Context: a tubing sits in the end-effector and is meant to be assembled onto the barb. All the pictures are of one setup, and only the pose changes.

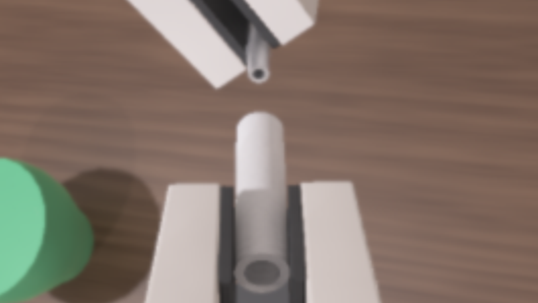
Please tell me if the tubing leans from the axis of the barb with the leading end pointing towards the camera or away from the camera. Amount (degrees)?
2 degrees away
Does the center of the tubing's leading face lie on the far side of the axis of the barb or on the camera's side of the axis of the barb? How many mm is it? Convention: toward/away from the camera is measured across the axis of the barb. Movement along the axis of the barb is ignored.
1.8 mm to the far side
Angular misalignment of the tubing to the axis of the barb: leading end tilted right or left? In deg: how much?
0 degrees
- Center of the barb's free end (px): [258, 74]
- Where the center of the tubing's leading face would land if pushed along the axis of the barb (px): [259, 82]
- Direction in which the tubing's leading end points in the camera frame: [0.01, -0.54, 0.84]

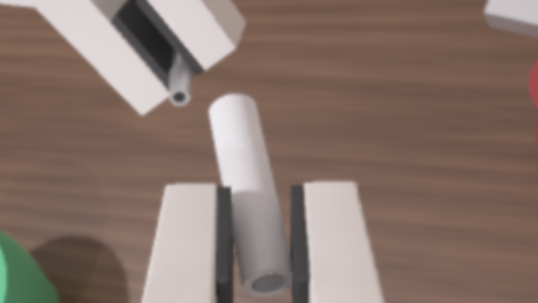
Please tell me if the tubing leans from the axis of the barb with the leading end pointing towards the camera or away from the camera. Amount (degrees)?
17 degrees towards
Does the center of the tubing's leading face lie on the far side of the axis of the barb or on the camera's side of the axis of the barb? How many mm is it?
6.4 mm to the camera's side
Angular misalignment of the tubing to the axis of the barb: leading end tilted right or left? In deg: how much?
11 degrees left
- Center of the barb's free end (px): [179, 97]
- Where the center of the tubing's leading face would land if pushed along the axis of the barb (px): [233, 67]
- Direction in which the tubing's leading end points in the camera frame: [-0.17, -0.72, 0.68]

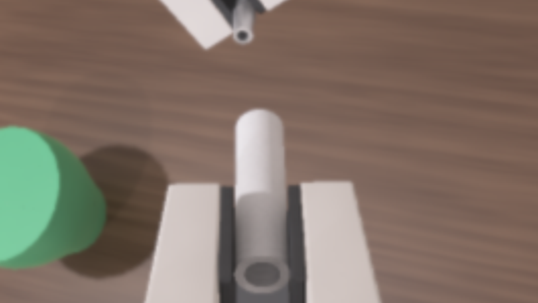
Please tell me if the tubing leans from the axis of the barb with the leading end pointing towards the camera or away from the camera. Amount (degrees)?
0 degrees
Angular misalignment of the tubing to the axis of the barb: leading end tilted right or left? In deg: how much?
4 degrees left
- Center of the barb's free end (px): [242, 35]
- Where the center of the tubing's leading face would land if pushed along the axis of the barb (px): [266, 37]
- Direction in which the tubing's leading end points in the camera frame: [0.00, -0.56, 0.83]

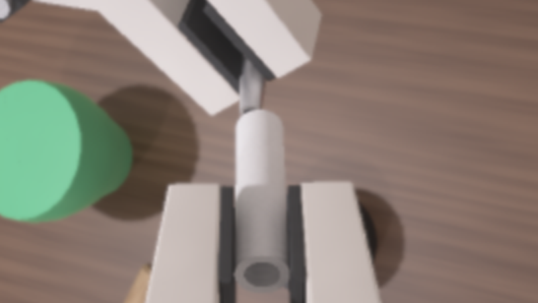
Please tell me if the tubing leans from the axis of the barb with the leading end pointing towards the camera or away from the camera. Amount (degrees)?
9 degrees away
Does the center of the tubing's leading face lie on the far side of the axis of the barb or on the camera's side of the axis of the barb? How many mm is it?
0.1 mm to the camera's side
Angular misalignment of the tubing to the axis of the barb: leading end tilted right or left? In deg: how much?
3 degrees left
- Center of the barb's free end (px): [250, 113]
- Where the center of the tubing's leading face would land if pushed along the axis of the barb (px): [260, 113]
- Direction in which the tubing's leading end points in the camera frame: [0.00, -0.56, 0.83]

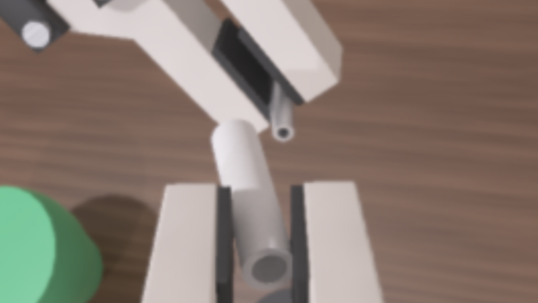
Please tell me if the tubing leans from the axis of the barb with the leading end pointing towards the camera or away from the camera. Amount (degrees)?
5 degrees away
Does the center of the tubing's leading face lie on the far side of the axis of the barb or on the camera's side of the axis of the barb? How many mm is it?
4.6 mm to the camera's side
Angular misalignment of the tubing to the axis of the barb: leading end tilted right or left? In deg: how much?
9 degrees left
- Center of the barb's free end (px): [283, 133]
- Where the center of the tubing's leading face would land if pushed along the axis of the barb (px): [234, 111]
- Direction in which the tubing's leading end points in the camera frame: [-0.16, -0.48, 0.86]

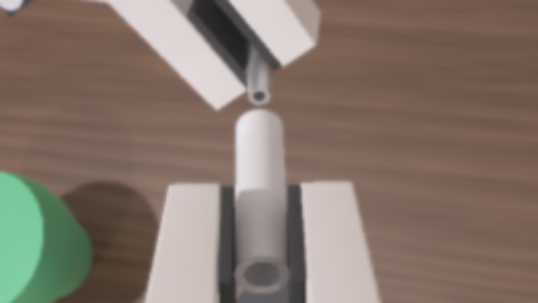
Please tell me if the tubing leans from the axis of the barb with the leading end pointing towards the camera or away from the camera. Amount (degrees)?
0 degrees
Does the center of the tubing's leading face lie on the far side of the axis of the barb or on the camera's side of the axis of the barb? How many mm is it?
0.0 mm
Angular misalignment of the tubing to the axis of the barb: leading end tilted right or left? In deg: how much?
0 degrees
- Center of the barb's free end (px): [259, 96]
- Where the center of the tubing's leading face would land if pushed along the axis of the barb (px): [259, 96]
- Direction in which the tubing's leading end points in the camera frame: [0.00, -0.56, 0.83]

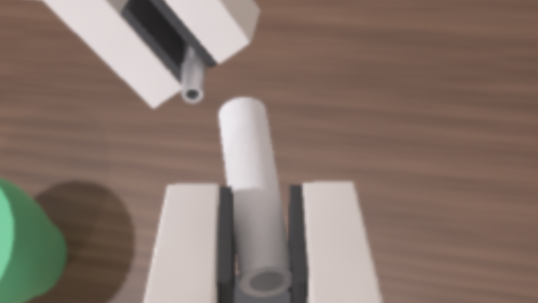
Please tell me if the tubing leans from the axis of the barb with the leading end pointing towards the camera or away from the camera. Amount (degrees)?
9 degrees towards
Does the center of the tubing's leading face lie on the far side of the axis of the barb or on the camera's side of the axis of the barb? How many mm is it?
2.5 mm to the camera's side
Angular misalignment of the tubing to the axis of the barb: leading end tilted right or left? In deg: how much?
7 degrees left
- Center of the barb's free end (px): [192, 94]
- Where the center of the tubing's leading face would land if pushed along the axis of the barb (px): [242, 83]
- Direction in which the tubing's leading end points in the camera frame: [-0.11, -0.68, 0.72]

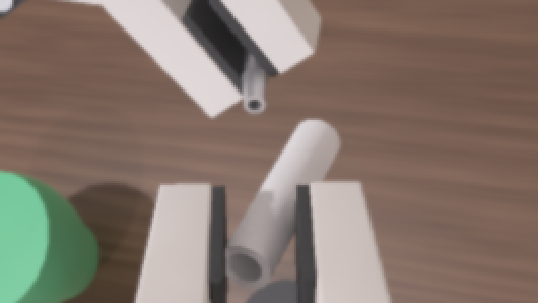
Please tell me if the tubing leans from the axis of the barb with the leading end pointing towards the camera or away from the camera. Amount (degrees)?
4 degrees away
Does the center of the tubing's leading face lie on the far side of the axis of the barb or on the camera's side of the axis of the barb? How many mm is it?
3.4 mm to the far side
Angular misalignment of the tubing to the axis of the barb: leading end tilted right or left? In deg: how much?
21 degrees right
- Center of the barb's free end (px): [254, 104]
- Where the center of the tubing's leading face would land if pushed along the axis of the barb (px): [317, 121]
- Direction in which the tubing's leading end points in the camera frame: [0.38, -0.48, 0.79]
